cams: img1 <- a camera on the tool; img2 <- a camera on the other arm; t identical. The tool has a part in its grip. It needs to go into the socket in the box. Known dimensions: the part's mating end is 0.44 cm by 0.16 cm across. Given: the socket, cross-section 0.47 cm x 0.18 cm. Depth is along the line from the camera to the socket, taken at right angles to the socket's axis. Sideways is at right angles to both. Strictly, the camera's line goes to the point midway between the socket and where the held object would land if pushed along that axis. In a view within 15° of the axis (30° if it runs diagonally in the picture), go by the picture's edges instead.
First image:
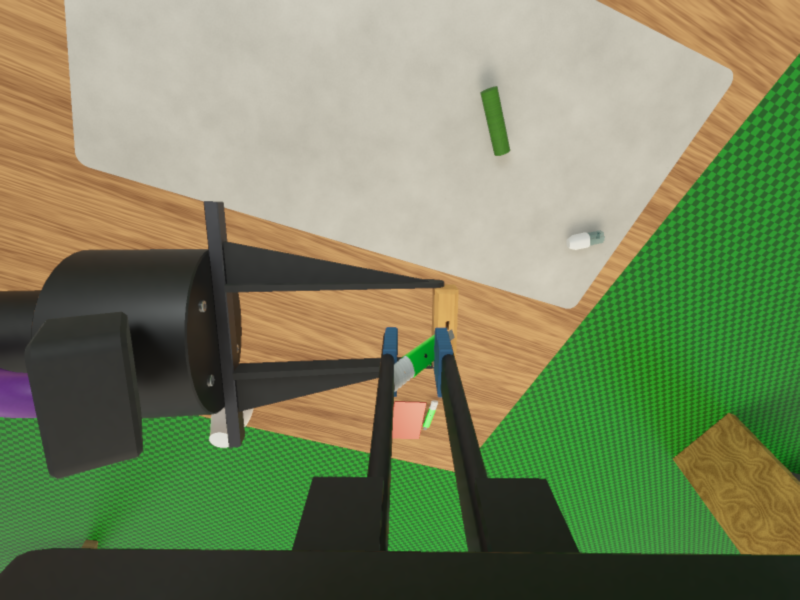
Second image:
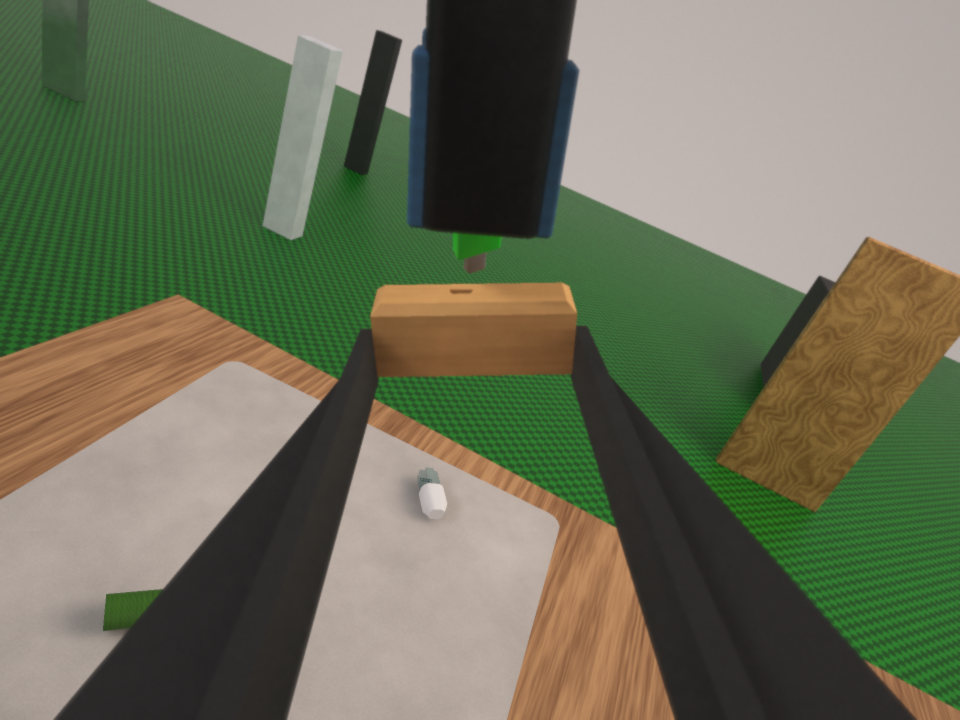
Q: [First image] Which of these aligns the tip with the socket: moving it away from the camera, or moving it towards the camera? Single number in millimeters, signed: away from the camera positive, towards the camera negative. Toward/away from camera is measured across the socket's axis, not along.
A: -3.4
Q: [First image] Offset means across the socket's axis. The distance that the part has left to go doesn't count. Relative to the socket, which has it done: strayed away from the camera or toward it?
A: away
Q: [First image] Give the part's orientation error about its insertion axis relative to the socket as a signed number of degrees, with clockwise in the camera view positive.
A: -22°
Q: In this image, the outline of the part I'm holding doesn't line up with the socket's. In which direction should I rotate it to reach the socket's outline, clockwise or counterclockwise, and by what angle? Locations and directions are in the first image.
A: Clockwise, 22°.
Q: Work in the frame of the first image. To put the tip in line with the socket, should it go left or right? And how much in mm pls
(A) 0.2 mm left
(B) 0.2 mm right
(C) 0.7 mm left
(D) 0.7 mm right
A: C
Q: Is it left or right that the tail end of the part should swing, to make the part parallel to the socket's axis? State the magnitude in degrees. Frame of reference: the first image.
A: 29 degrees right
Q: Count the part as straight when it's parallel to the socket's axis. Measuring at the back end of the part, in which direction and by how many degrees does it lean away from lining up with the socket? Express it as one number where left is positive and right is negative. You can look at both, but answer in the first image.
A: +29°
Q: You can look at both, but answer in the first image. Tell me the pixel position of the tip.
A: [452, 333]
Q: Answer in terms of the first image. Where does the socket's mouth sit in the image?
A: [447, 325]
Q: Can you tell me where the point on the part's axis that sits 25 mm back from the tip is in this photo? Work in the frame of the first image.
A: [428, 351]
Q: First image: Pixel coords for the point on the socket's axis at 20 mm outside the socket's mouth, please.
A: [452, 338]
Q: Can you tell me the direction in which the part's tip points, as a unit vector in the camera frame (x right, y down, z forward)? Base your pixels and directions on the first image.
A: [0.51, -0.23, 0.83]
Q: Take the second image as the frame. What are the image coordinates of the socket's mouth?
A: [461, 291]
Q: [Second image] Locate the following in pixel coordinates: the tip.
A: [475, 268]
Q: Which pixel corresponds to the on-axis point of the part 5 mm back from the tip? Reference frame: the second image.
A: [476, 253]
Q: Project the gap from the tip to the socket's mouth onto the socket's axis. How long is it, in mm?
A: 4.1 mm
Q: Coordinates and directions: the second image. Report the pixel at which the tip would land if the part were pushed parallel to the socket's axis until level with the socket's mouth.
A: [475, 286]
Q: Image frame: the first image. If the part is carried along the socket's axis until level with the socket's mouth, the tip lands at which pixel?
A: [451, 331]
